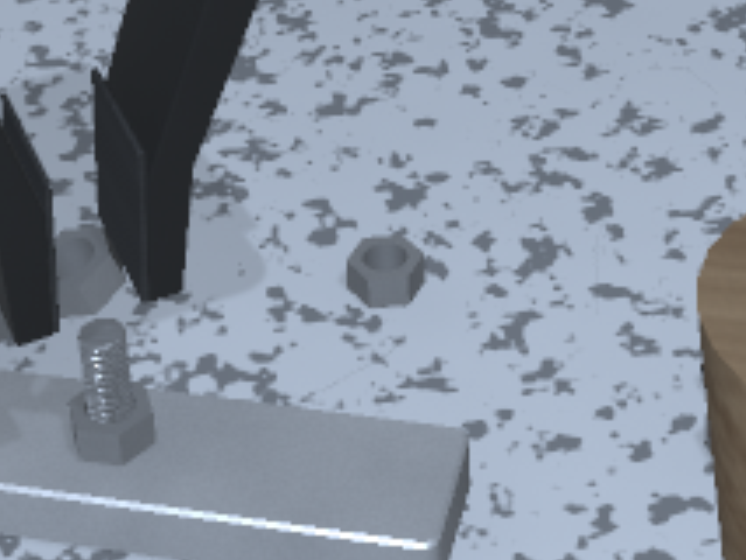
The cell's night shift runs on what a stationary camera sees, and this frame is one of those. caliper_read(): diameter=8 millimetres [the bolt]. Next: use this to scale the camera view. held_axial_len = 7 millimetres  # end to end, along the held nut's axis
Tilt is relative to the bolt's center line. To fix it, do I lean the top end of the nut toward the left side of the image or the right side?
Right side
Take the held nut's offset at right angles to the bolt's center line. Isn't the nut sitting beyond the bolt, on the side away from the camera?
Yes
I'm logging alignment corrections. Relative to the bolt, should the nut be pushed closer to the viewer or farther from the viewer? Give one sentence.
It should be pushed closer to the viewer.
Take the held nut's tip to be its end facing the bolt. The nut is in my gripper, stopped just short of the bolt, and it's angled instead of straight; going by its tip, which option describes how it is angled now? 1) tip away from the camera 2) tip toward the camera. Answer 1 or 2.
1
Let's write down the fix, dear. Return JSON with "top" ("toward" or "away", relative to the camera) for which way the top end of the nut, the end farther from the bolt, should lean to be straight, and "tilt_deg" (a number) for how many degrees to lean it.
{"top": "away", "tilt_deg": 5}
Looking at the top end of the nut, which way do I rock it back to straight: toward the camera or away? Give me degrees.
Away from the camera, 5°
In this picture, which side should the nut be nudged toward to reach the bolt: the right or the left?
It should be nudged toward the right.
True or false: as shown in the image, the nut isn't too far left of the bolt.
False
